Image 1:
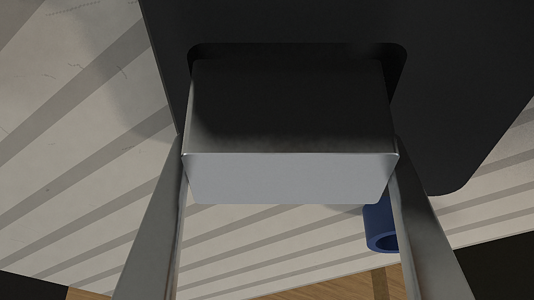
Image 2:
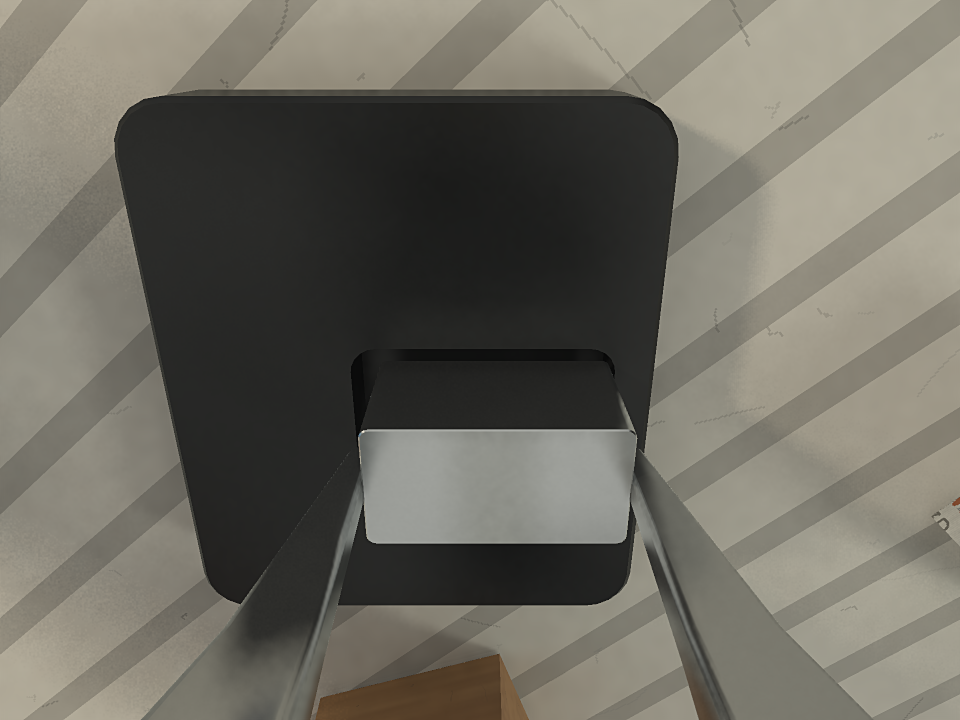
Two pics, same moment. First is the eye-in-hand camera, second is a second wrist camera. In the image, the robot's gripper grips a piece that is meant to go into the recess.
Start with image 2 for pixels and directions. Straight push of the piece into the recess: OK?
Yes. It's lined up and straight, so slide it straight in.
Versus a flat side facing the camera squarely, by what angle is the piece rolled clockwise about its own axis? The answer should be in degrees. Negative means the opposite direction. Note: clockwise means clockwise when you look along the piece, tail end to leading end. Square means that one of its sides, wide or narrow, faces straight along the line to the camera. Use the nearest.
2
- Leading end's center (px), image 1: (285, 90)
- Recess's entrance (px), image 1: (294, 87)
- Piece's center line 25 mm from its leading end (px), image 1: (288, 178)
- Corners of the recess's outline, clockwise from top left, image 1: (183, 42), (412, 42), (383, 122), (200, 122)
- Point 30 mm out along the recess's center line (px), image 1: (299, 196)
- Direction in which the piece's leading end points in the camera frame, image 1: [0.00, -0.83, 0.55]
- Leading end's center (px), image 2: (494, 411)
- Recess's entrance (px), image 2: (482, 416)
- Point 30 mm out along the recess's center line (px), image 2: (483, 512)
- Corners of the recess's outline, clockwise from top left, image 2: (348, 349), (617, 349), (605, 478), (359, 478)
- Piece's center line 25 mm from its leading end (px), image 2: (497, 487)
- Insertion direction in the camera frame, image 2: [0.00, -0.42, 0.91]
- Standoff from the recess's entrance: 0 mm
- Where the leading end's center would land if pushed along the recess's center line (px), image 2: (494, 411)
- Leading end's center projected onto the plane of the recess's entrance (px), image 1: (285, 90)
